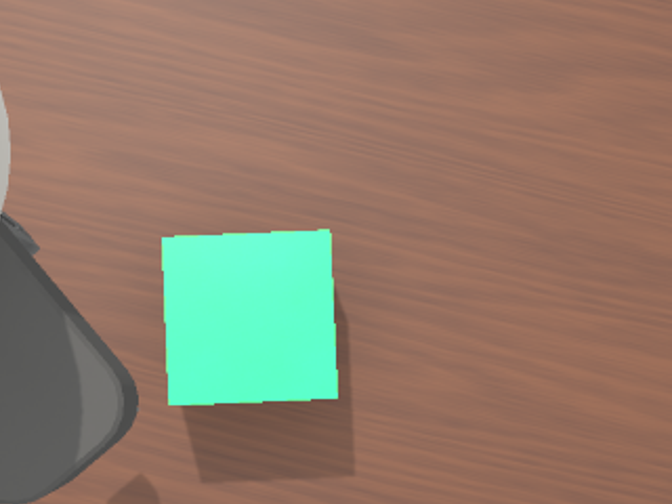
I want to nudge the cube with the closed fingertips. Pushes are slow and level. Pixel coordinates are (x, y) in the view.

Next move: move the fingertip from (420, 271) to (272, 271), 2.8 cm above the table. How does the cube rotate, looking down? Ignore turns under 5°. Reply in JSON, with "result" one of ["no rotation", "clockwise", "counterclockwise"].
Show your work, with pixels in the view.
In the view, it goes mostly left.
The center of mass is at (250, 322).
The push's line passes above the center of mass.
Pushing left, above the center of mass, turns it counterclockwise.
Answer: {"result": "counterclockwise"}
